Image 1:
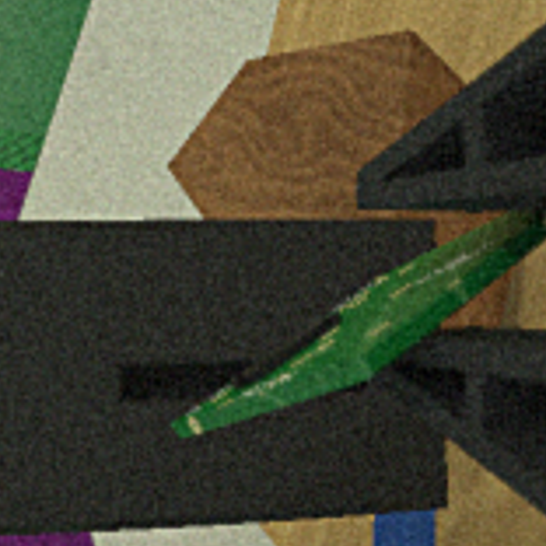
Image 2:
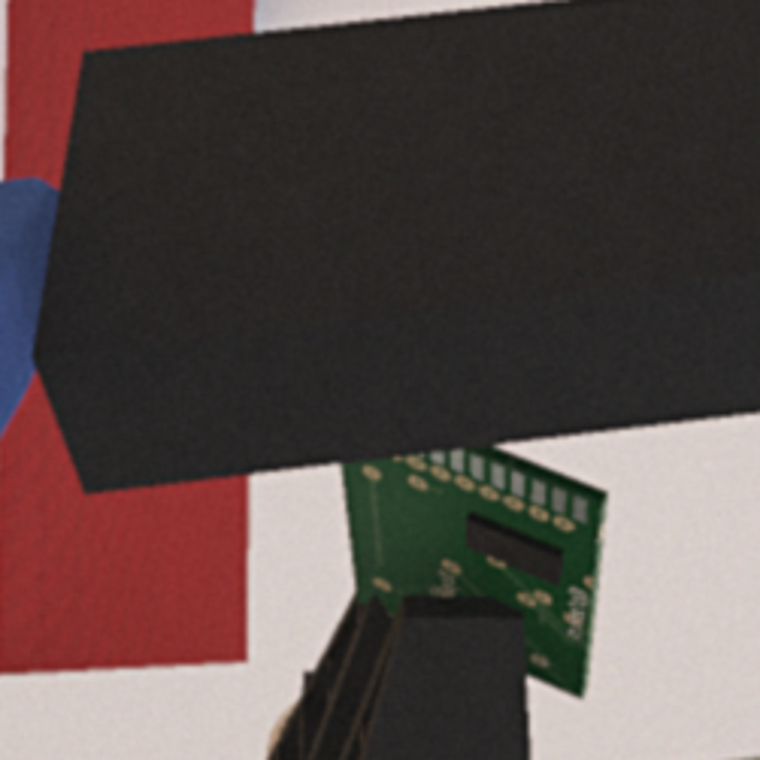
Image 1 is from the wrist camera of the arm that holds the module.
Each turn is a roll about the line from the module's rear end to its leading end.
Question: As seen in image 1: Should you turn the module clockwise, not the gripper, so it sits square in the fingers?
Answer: Yes
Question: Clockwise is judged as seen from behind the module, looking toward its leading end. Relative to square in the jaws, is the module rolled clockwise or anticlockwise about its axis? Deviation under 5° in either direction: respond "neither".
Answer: Anticlockwise
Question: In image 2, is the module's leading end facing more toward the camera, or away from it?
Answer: Toward
